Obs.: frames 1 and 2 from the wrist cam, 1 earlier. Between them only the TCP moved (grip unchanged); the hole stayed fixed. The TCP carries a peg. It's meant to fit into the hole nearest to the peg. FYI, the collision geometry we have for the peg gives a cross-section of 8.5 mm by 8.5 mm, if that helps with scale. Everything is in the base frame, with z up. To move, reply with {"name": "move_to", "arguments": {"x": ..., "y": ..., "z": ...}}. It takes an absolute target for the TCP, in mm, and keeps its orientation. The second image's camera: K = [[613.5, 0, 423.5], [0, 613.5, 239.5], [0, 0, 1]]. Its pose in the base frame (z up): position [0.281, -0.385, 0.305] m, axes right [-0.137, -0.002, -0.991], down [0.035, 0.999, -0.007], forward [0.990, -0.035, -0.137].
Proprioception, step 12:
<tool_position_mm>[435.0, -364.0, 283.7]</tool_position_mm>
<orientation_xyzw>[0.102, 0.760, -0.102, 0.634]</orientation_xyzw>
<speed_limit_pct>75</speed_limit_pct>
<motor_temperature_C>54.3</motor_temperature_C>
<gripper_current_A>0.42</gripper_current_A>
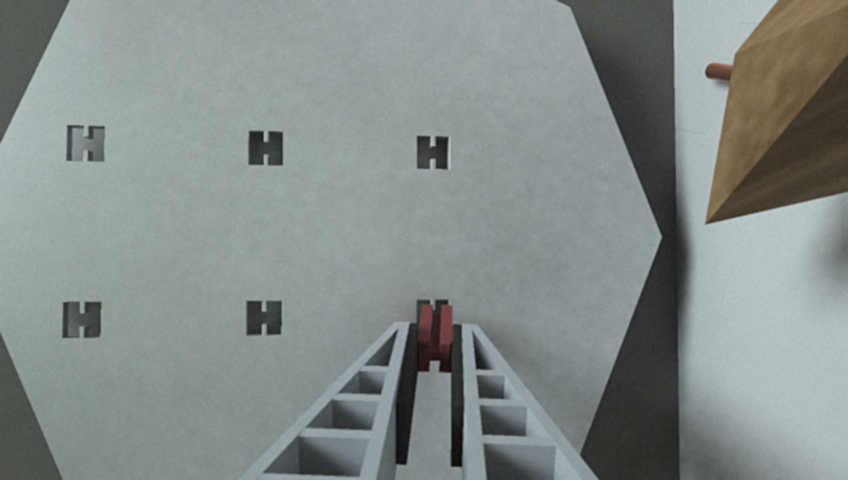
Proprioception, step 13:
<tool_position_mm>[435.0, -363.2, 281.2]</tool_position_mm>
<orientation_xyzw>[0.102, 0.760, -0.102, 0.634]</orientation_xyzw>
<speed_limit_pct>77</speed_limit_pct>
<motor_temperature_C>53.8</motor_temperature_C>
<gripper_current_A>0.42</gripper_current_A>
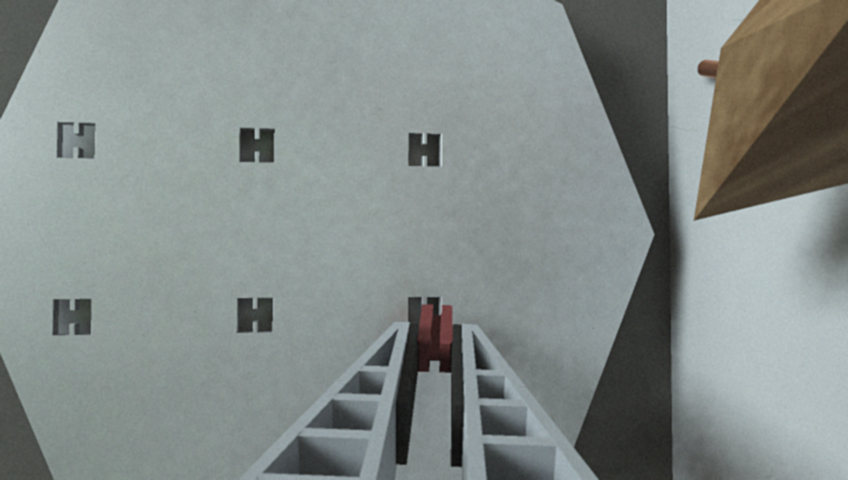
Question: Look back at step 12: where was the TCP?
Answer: [435.0, -364.0, 283.7]
